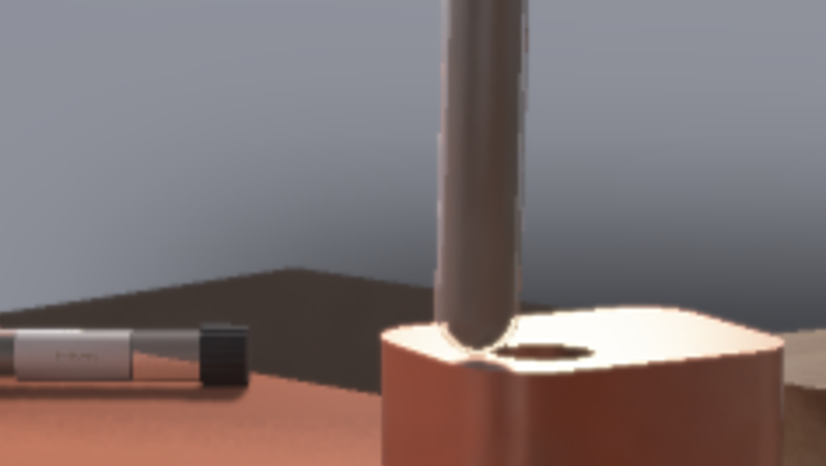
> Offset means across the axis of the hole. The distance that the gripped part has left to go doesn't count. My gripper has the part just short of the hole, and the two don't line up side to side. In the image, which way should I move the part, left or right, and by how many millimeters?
Right, 9 mm
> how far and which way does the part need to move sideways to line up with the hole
9 mm right
